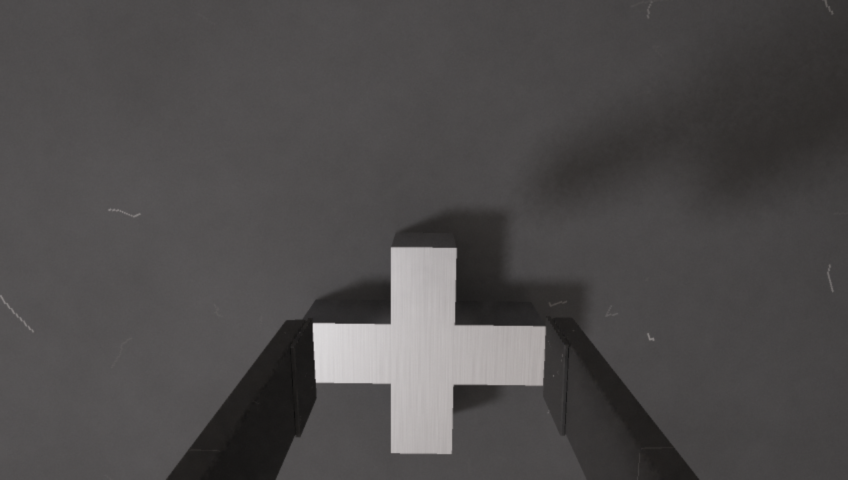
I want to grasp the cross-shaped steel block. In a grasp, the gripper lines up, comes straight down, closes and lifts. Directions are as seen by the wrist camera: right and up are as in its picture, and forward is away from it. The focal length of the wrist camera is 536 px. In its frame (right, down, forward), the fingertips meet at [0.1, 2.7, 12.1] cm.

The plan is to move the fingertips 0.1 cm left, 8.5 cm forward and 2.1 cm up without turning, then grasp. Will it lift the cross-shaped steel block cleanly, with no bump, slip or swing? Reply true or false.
true

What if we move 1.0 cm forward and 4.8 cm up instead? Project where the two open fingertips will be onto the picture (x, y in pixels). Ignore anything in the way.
[323, 152] and [535, 149]

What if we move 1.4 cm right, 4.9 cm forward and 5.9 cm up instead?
[391, 137] and [554, 135]

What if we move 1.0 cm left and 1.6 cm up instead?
[271, 288] and [500, 286]

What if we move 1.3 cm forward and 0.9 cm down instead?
[325, 384] and [532, 383]
